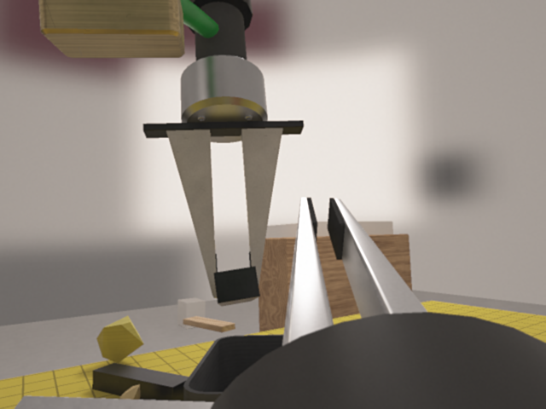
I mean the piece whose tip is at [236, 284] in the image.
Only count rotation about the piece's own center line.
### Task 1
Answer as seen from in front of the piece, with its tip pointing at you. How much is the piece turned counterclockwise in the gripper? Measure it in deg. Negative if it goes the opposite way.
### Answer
4.9
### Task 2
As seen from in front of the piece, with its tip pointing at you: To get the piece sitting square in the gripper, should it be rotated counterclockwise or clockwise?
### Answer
clockwise
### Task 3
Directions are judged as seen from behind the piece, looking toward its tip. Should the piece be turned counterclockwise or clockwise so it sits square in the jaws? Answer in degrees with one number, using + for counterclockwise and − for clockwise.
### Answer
4.9
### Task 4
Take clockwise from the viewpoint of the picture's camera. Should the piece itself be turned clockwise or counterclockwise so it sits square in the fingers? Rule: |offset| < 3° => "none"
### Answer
clockwise
